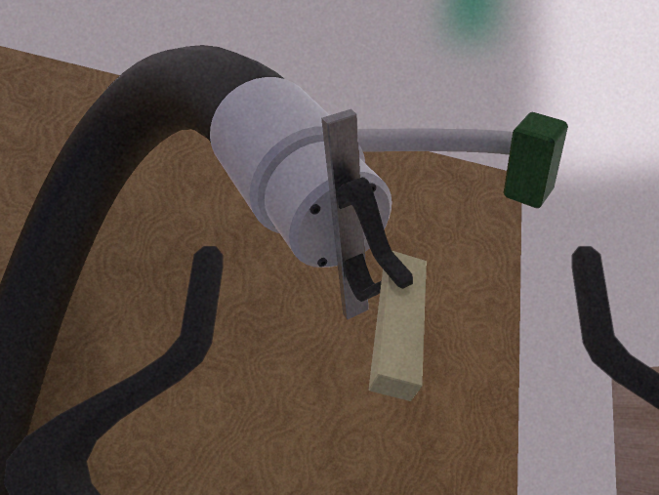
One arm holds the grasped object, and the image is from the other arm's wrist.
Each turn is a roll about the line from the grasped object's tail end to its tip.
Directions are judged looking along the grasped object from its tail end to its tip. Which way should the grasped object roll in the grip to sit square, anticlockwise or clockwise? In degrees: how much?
Clockwise, 20°
